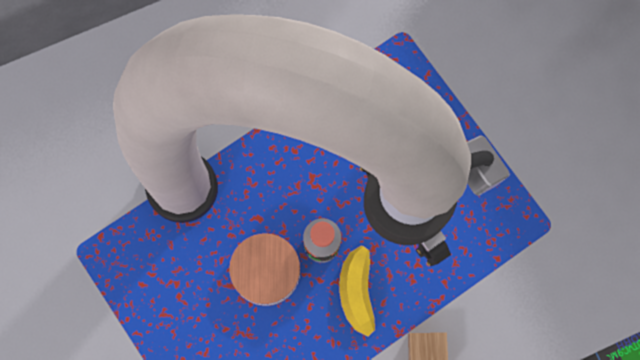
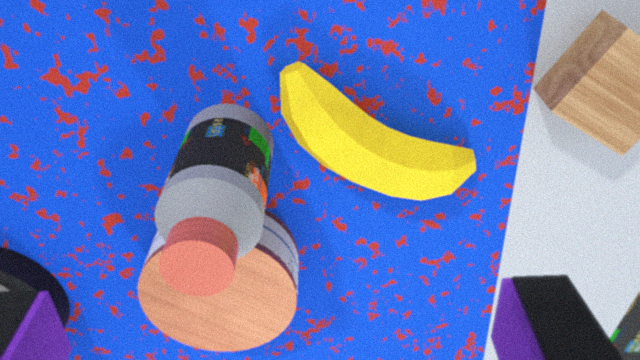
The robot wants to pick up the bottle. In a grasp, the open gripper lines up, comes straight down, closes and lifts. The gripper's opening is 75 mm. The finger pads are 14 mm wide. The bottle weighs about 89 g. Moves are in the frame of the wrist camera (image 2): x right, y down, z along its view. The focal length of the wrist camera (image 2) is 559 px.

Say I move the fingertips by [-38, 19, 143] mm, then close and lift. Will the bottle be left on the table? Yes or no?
Yes

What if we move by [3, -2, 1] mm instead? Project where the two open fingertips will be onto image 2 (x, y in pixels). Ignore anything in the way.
[83, 305] and [513, 293]

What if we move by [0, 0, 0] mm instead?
[61, 319] and [495, 307]

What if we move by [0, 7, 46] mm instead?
[144, 302] and [438, 293]
